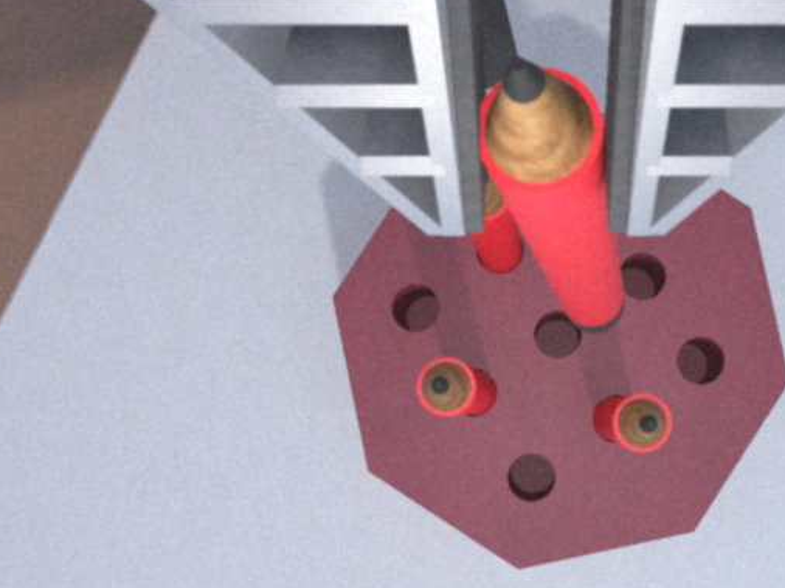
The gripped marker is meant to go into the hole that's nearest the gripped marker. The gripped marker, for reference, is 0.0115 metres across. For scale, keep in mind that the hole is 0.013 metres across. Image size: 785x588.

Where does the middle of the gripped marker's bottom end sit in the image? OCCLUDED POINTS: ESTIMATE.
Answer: (594, 304)
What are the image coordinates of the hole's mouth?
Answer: (557, 334)
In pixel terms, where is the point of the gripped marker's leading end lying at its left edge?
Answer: (570, 304)
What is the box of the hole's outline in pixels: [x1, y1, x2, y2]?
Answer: [534, 310, 581, 358]
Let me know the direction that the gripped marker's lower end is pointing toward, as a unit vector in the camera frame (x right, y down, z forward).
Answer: [0.09, 0.09, 0.99]
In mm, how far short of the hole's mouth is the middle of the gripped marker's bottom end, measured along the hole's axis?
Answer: Can't tell exactly from nearly end-on: roughly 63 to 93 mm. A side view would help.
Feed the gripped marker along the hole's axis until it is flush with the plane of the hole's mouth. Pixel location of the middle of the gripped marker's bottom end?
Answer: (580, 334)
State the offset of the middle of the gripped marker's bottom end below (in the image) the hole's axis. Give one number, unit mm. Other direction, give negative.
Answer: +0.1
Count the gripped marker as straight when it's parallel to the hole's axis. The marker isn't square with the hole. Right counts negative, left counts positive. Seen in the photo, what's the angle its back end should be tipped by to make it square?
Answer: -5°
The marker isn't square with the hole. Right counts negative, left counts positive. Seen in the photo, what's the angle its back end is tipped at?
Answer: 5°
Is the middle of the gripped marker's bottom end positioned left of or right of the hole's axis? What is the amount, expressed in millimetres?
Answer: Right, 6.1 mm
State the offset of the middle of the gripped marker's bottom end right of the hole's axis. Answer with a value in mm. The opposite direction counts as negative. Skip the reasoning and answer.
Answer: +6.1
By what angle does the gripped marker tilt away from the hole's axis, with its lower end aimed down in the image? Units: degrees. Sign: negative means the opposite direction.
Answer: +3
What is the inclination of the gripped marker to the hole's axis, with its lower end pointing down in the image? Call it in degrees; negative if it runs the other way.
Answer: +3
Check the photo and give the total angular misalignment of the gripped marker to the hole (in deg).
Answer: 6°
